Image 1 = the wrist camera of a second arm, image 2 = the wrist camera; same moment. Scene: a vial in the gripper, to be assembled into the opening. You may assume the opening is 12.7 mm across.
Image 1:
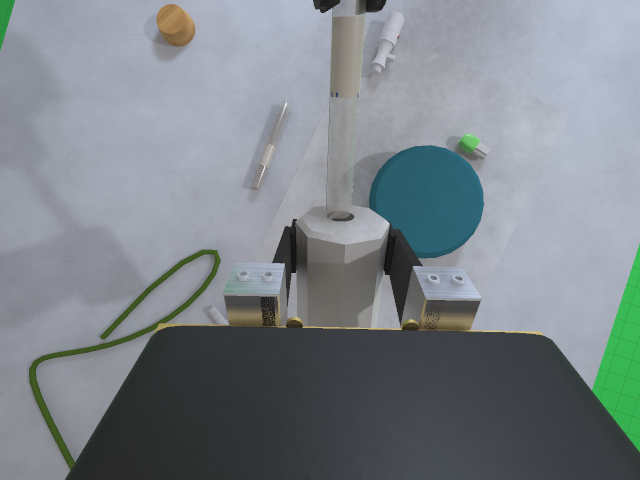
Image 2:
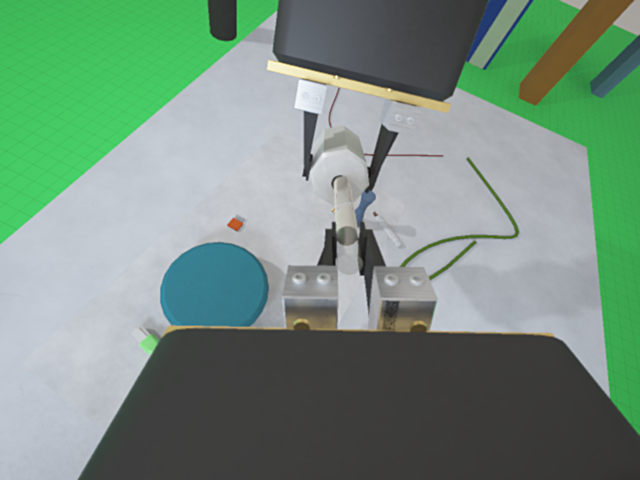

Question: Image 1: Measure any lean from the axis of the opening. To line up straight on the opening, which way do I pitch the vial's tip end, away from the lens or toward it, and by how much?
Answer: Toward the lens, 2°

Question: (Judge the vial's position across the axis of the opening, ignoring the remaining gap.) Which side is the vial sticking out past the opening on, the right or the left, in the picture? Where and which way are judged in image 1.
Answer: left

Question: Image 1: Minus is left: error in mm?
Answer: -1 mm

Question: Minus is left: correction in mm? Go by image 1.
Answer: 1 mm
